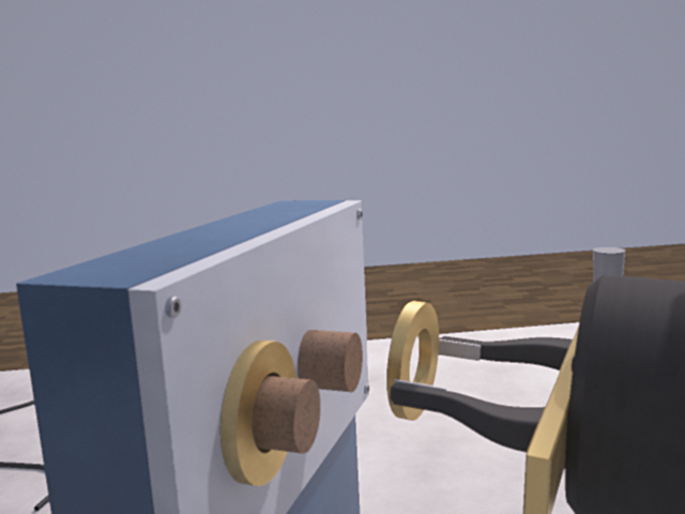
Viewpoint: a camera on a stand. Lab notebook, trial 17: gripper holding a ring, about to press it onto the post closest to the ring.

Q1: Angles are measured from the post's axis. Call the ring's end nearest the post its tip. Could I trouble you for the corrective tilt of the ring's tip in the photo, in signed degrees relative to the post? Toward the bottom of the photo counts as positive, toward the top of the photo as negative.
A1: +4°
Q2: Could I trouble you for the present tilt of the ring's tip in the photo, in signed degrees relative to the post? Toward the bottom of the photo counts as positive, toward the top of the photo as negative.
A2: -4°
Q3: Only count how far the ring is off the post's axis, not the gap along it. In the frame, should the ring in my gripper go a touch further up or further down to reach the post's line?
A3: down
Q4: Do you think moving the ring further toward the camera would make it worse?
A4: No
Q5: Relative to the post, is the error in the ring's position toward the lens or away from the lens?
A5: Away from the lens
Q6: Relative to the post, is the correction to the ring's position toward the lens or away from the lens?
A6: Toward the lens
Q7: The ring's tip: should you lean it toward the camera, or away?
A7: toward
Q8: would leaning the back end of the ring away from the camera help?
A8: yes
